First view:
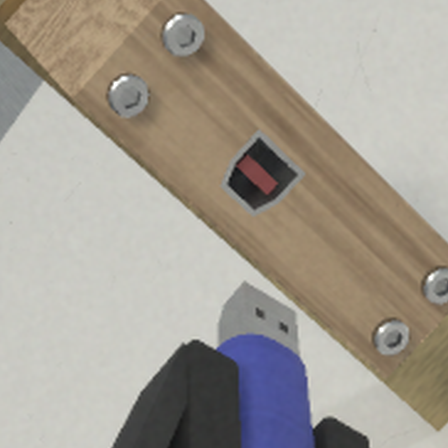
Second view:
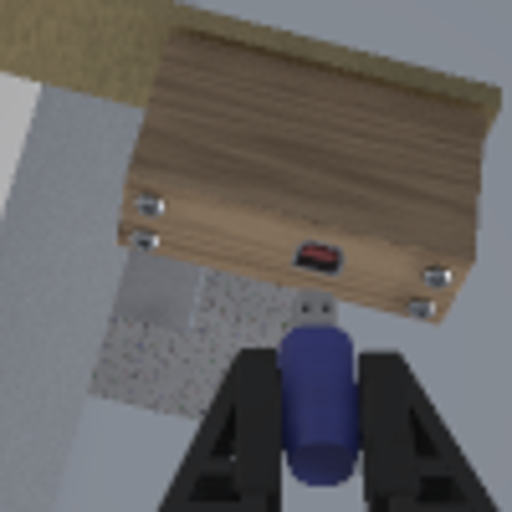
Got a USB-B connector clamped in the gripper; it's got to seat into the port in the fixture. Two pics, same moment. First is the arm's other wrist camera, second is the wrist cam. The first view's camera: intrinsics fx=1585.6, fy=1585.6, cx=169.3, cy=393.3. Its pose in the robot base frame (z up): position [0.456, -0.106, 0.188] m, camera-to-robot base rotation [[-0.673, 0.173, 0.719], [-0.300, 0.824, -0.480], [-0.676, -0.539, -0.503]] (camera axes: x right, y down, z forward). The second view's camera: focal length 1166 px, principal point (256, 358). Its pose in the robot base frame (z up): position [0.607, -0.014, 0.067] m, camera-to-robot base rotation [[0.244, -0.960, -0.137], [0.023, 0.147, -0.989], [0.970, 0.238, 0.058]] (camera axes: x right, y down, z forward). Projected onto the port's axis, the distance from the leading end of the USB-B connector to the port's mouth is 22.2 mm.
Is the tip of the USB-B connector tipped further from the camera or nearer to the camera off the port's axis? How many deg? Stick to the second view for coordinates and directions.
19.0° further
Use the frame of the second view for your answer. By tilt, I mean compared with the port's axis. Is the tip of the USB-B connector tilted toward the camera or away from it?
away
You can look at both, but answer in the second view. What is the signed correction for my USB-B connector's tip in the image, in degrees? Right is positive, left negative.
7.2°
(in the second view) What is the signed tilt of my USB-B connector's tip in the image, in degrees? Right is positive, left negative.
-7.2°
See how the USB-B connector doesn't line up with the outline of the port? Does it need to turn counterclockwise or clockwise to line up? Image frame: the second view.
clockwise
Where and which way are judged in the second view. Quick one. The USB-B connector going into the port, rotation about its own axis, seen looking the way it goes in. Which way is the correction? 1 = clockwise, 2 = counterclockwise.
1
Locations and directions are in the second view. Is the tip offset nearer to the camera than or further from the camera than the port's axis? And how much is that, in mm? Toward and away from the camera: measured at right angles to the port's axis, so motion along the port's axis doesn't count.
13.3 mm nearer
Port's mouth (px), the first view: (259, 176)
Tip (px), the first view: (252, 315)
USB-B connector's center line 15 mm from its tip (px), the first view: (256, 386)
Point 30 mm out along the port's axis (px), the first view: (345, 254)
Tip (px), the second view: (314, 307)
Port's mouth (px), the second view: (319, 257)
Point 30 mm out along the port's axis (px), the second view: (296, 386)
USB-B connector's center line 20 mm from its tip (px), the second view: (317, 378)
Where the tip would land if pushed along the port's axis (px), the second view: (330, 212)
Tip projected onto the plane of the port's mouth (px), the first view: (198, 252)
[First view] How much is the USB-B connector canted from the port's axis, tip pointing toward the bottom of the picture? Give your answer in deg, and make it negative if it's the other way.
-10.1
